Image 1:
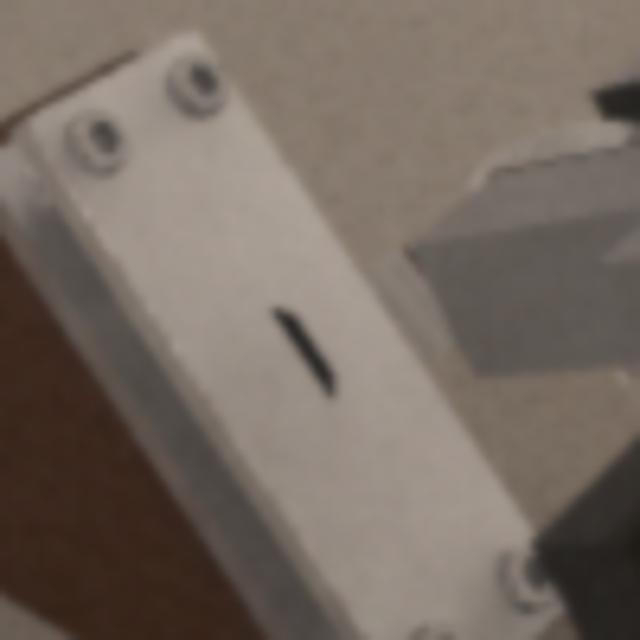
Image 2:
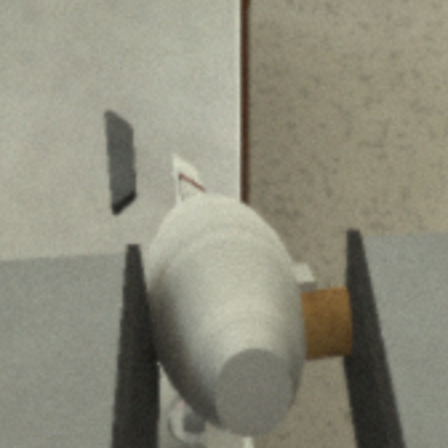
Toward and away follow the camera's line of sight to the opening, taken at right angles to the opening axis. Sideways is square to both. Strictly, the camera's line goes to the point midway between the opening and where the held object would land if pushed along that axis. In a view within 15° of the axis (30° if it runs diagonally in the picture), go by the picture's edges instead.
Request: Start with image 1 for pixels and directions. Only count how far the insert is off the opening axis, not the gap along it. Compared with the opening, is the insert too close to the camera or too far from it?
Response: Too far

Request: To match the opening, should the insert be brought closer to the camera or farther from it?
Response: Closer

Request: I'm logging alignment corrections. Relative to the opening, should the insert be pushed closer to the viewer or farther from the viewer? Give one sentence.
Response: It should be pushed closer to the viewer.

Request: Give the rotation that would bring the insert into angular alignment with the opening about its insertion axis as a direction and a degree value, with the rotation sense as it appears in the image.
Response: clockwise 3.2 deg

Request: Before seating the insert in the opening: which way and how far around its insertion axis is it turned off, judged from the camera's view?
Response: counterclockwise 3.2°

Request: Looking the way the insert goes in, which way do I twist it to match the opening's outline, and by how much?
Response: Clockwise, 3.2°
